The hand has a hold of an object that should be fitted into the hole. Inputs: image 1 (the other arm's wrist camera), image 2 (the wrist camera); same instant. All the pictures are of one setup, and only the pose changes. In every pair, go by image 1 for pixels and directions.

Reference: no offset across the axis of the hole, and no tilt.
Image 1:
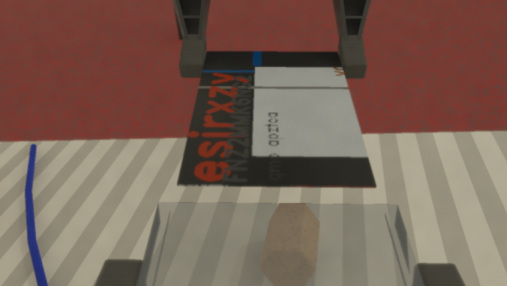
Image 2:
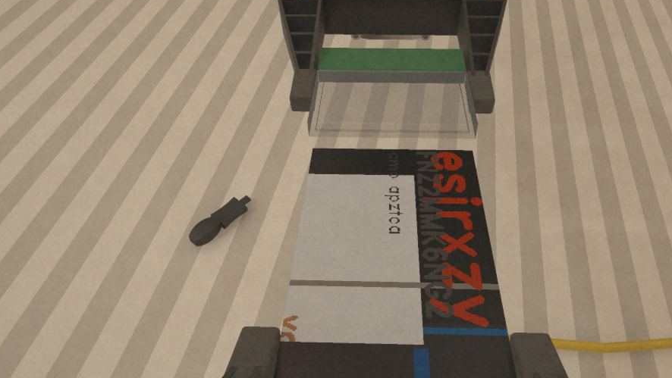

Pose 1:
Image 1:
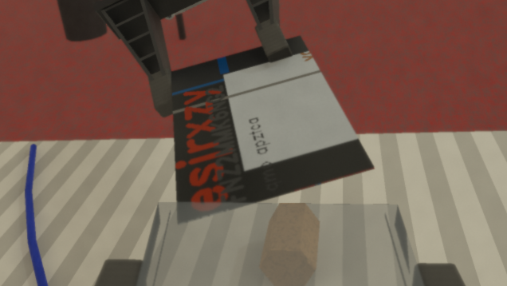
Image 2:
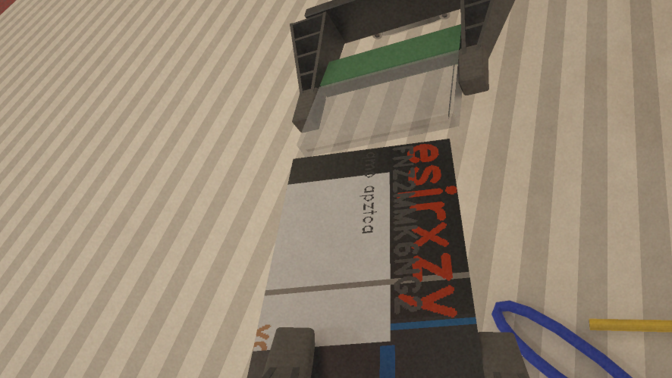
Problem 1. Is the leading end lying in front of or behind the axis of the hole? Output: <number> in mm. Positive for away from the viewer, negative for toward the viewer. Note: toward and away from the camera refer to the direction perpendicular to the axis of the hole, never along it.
0.0

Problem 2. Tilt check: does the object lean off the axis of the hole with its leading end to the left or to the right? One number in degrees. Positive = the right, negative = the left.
10

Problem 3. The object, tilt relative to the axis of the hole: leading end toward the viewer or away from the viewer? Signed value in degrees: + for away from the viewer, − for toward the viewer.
1

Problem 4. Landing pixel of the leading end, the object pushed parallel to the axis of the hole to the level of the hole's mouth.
(277, 212)
